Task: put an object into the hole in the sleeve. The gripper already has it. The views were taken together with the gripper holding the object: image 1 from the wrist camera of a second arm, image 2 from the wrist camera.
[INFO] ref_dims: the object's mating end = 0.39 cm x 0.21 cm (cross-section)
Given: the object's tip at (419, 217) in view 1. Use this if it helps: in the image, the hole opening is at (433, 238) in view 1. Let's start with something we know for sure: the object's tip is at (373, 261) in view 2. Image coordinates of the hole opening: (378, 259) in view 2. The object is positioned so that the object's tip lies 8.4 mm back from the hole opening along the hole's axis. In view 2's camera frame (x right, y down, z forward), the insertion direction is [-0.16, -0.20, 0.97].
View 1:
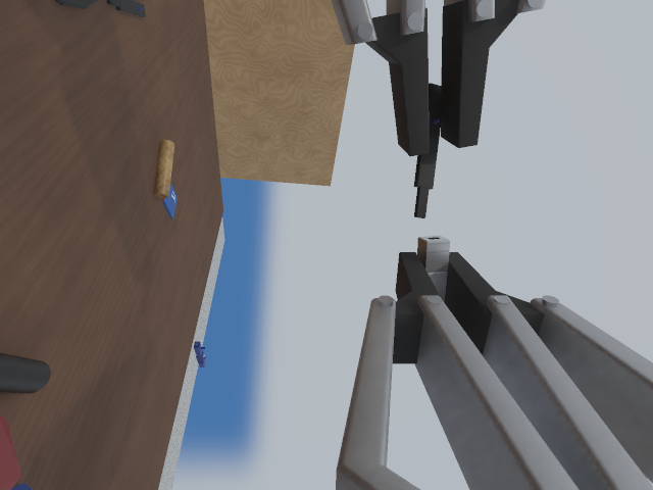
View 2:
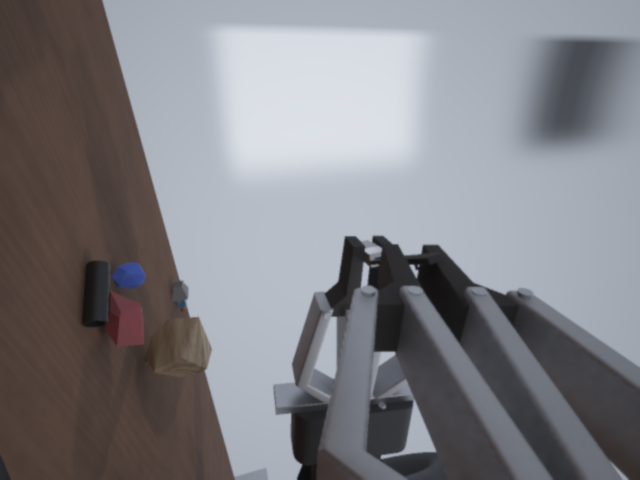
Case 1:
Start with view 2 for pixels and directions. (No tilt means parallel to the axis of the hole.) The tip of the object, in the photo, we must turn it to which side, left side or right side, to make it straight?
right

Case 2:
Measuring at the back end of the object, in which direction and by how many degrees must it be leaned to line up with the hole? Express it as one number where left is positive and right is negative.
+9°
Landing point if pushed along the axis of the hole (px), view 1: (418, 238)

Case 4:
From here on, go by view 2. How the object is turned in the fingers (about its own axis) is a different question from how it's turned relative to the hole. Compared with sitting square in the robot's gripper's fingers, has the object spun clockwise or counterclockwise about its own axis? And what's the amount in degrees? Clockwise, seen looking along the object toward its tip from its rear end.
Hard to tell from this view: somewhere between 9° clockwise and 25° counterclockwise. I'd look again from closer, or from another side.

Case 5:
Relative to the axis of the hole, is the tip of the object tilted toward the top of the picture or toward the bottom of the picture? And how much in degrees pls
Down, 15°

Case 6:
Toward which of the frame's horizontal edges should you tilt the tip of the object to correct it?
Toward the top edge

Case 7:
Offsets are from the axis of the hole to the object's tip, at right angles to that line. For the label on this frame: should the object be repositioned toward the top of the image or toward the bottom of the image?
Bottom
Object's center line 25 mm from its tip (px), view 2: (398, 260)
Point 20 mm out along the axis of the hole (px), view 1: (437, 187)

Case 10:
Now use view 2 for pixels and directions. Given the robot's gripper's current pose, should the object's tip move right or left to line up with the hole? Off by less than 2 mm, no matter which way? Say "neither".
Right

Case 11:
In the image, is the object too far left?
Yes

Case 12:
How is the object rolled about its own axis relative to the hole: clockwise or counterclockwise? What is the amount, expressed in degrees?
Hard to tell from this view: probably between 1° counterclockwise and 35° counterclockwise. I'd look again from closer, or from another side.
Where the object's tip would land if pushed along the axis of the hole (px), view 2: (368, 258)
